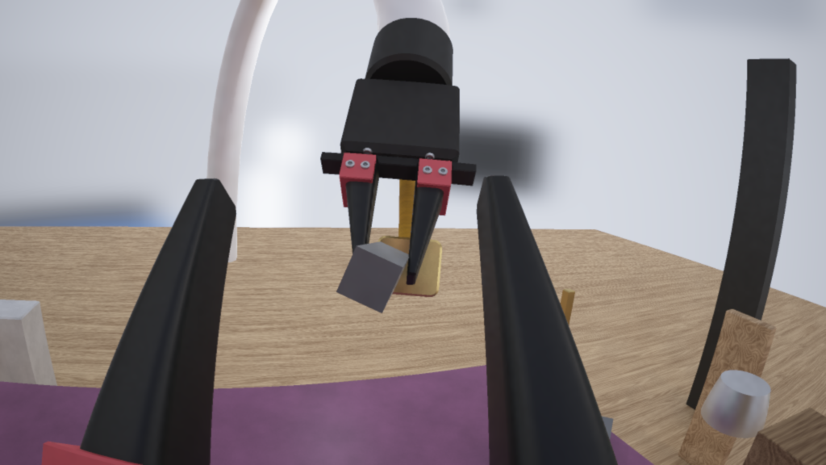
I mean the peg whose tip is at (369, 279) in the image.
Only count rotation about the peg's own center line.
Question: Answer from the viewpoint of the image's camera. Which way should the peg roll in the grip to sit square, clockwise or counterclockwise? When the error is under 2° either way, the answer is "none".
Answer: counterclockwise
